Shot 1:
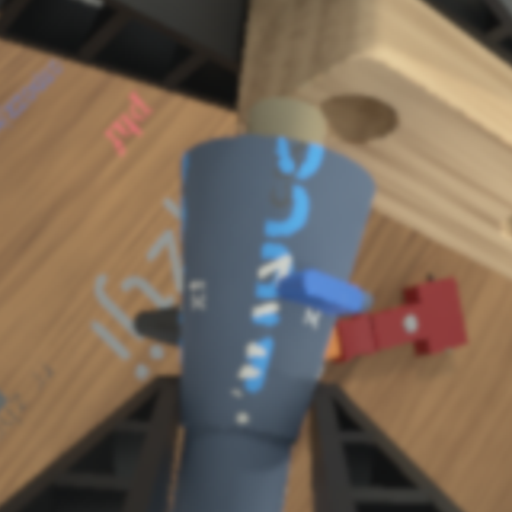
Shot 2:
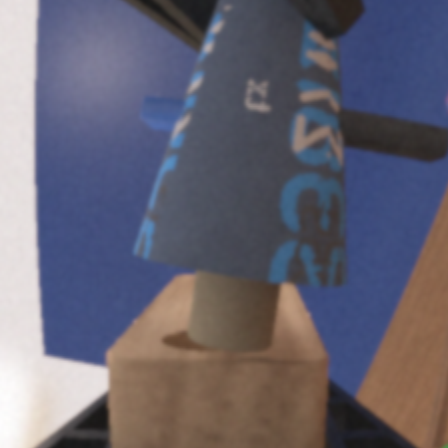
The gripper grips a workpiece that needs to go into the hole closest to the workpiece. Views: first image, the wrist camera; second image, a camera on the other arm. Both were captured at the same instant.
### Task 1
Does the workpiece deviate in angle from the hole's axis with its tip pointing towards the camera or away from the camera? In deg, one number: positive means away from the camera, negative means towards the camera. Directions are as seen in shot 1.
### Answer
-7
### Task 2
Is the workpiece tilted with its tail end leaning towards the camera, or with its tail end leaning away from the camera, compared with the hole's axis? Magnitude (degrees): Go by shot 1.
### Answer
Away, 7 deg
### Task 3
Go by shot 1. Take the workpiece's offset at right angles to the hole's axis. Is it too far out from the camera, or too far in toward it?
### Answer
Too far in toward the camera, 3.3 mm.
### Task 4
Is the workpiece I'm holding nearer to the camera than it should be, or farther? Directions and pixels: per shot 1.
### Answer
It's nearer than it should be.
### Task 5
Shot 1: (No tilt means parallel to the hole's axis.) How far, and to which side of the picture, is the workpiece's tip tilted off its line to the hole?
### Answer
4° to the right
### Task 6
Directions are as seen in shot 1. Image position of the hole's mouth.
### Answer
(355, 120)
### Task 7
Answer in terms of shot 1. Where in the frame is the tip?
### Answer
(287, 115)
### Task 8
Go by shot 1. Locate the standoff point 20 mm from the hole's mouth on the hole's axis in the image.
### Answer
(349, 247)
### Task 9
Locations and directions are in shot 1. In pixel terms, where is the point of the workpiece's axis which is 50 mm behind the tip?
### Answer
(230, 485)
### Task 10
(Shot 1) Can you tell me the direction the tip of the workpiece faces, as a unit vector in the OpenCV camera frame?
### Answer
[0.15, -0.93, 0.33]
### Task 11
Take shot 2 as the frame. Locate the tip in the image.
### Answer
(229, 341)
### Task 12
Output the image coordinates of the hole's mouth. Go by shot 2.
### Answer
(205, 339)
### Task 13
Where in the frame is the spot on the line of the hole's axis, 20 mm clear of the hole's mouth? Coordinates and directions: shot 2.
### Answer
(206, 197)
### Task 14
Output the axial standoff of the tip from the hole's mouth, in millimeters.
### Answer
2.2 mm
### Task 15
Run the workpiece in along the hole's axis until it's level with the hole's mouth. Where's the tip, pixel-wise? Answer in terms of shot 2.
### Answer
(228, 358)
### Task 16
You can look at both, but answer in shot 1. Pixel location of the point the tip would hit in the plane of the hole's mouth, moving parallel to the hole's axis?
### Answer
(288, 102)
